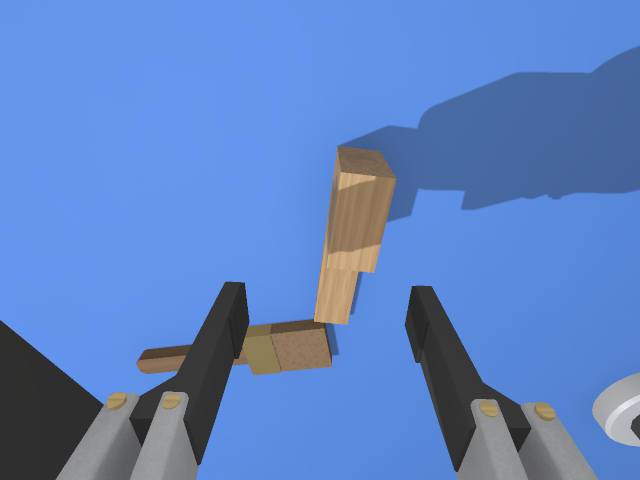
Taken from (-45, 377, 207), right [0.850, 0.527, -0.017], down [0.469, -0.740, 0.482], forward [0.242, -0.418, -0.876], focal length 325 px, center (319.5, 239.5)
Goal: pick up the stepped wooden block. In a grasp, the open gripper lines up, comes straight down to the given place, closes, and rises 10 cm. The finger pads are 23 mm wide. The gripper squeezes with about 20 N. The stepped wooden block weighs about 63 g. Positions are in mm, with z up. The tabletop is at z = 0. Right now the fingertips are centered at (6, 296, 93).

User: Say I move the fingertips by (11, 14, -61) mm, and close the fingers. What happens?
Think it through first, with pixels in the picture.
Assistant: Open fingertips: (295, 228) and (414, 230)
Their height above the table: 32 mm
Way in: clear.
The fingers overlap it by 23 mm from their tips.
Width at the pads: 28 mm
Once gripped, the pads press on it head-on.
Weight: about 63 g
Center of mass: (350, 225), 2 mm horizontally from the middle of where it's gripped
The pads can hold that.
Answer: It's held firmly, and lifts cleanly.

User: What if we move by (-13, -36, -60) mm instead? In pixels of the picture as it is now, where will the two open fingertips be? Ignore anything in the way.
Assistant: (224, 270) and (336, 272)

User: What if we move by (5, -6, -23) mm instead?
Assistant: (260, 286) and (398, 289)
